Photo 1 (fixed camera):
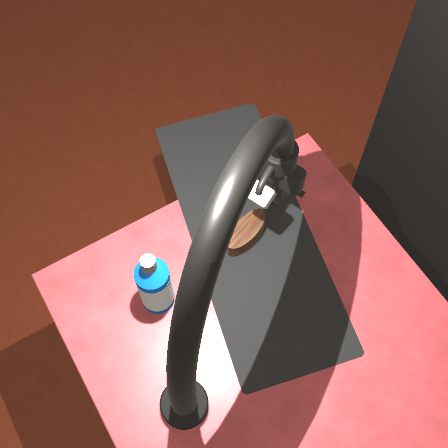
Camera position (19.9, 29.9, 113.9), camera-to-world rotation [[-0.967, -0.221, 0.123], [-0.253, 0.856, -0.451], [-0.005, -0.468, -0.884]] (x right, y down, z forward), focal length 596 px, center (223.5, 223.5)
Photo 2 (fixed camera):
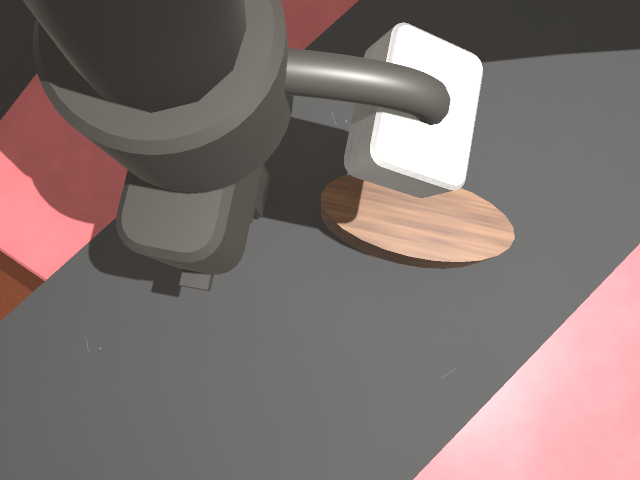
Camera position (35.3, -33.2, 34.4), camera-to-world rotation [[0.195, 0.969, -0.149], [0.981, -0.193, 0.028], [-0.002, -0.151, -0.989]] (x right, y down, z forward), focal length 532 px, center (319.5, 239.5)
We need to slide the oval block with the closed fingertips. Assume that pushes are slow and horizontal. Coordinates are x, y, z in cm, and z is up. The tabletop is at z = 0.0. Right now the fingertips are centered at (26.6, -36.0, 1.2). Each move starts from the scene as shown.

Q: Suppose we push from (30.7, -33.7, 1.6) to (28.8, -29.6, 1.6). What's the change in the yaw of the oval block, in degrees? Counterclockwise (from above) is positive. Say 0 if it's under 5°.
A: -24

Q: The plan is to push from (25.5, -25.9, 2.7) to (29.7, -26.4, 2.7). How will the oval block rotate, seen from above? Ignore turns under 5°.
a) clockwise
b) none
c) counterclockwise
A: b

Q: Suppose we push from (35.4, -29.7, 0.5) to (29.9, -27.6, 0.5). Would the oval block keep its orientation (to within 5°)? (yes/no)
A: no

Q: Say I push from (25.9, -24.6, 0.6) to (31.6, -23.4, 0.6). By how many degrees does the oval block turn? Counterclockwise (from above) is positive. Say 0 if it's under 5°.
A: -33

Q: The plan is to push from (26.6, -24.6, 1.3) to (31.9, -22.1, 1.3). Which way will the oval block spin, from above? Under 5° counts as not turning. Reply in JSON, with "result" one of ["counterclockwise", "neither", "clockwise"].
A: {"result": "clockwise"}

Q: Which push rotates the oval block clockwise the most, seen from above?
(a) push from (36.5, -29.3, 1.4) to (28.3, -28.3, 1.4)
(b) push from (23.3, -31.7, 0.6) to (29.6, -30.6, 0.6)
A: (a)

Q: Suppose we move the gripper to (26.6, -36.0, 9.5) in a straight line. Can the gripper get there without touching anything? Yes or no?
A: Yes
